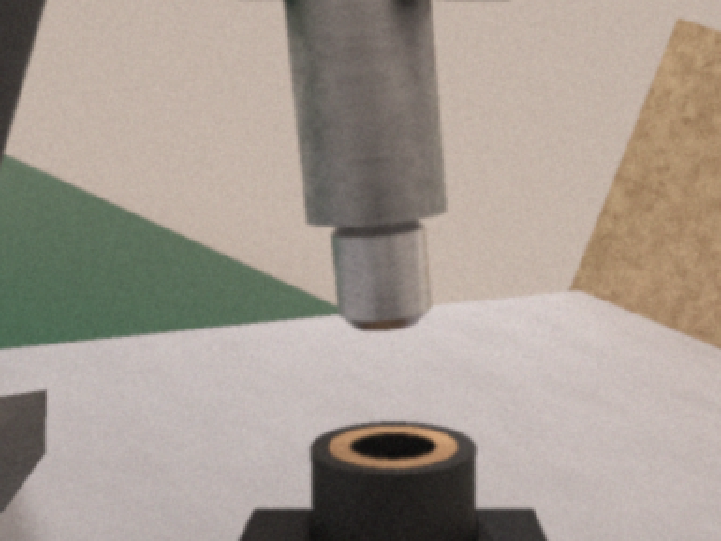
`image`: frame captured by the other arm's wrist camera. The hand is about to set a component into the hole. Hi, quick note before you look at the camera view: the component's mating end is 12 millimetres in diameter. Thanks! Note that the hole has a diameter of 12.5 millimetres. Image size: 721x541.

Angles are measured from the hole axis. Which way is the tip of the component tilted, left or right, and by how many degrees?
Right, 5 degrees

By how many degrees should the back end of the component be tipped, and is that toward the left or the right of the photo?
5°, toward the right.

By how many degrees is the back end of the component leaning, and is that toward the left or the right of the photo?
5°, toward the left.

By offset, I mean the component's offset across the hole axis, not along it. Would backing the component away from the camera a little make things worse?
No

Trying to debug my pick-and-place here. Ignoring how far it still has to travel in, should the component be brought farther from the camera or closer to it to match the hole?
Farther

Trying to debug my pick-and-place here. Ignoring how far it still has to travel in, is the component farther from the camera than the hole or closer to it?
Closer

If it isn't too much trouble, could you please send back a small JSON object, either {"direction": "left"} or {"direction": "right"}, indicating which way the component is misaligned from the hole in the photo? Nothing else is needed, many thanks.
{"direction": "left"}

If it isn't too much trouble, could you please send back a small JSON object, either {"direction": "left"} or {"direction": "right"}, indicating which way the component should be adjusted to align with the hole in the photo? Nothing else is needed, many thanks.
{"direction": "right"}
